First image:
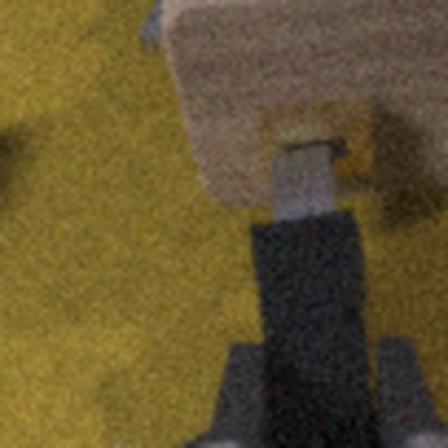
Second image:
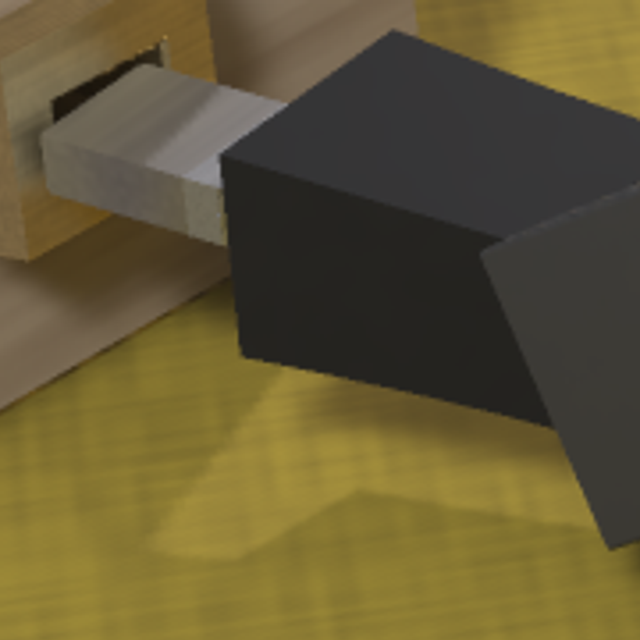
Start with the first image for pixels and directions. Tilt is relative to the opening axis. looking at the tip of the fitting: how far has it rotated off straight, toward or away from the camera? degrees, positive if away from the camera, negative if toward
-7°
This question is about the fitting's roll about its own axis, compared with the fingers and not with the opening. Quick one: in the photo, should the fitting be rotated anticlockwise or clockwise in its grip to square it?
It should be rotated clockwise in its grip.
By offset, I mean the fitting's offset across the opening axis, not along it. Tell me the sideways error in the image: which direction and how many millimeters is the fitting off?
Left, 3 mm
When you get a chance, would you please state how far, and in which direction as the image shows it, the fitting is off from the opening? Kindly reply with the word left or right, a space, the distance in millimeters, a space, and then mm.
left 3 mm
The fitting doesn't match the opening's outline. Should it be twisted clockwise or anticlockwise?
clockwise
